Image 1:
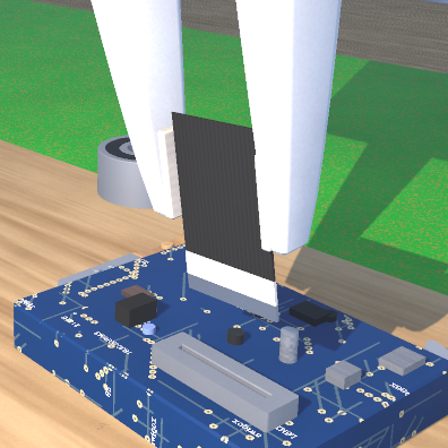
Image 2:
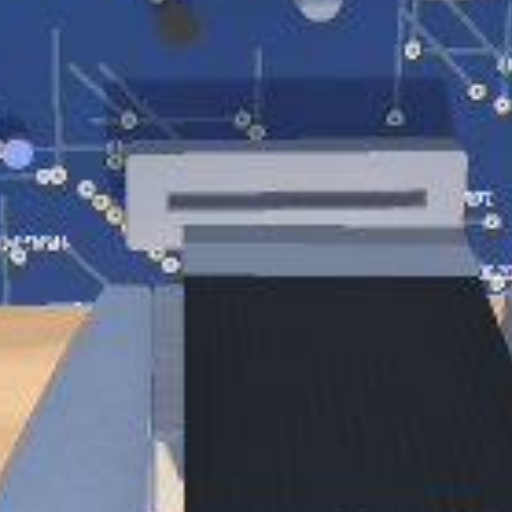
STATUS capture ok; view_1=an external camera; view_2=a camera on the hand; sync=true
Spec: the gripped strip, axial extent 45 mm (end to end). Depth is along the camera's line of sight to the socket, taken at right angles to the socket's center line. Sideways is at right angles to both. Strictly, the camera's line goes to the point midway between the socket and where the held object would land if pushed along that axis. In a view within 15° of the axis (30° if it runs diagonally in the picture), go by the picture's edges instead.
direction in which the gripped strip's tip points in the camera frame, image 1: [0.12, 0.95, 0.27]
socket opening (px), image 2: (299, 200)
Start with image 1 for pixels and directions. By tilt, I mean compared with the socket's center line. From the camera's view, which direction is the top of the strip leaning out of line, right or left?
Left
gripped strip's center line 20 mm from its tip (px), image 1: (224, 225)
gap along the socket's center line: 0.016 m
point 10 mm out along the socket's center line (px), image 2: (314, 232)
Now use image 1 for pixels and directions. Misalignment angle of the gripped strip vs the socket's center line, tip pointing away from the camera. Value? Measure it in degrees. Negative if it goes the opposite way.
1.7
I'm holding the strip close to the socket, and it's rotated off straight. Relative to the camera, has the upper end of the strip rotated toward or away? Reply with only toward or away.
toward
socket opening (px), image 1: (221, 369)
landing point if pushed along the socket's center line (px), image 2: (297, 176)
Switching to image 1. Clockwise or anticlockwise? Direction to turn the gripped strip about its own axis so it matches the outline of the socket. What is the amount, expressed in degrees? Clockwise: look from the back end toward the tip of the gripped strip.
0.4° clockwise
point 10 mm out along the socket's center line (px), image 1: (223, 331)
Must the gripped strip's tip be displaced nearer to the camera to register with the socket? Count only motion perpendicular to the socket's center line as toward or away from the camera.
yes
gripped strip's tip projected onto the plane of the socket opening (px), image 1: (229, 365)
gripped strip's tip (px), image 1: (232, 303)
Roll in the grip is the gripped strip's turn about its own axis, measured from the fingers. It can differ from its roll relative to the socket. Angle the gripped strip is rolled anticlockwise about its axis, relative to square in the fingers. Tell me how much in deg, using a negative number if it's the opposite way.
0.4
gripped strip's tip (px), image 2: (322, 229)
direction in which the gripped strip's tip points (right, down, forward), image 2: [0.03, -0.46, 0.89]
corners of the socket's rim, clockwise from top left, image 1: (177, 346), (182, 344), (270, 394), (265, 397)
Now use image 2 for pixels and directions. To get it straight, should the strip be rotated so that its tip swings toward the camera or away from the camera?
Away from the camera
